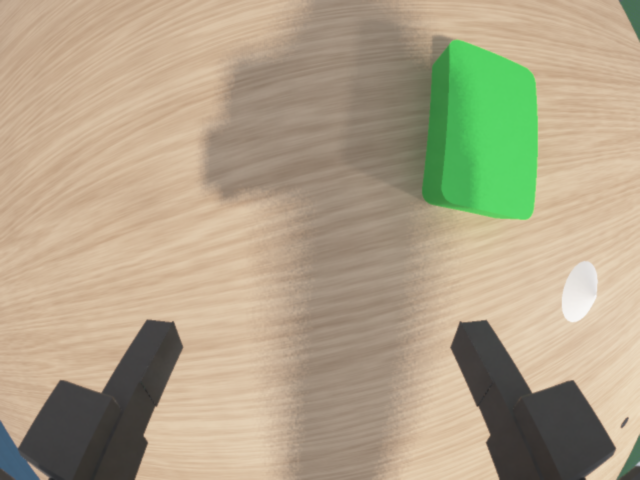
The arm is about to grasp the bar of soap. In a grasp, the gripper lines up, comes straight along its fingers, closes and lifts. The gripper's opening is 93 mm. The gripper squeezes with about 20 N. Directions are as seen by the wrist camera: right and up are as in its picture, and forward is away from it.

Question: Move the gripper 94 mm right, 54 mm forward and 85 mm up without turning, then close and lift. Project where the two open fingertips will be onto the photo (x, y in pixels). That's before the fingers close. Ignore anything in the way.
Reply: [408, 137] and [540, 155]

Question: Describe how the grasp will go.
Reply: It's held firmly, and lifts cleanly.

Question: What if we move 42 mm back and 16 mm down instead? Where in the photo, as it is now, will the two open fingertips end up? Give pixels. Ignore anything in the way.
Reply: [117, 442] and [513, 443]

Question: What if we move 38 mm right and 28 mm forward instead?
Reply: [296, 318] and [498, 308]

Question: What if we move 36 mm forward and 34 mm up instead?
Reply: [212, 235] and [422, 235]

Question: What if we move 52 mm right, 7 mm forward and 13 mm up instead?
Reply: [333, 298] and [550, 286]

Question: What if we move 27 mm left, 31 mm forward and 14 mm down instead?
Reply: [161, 337] and [364, 347]
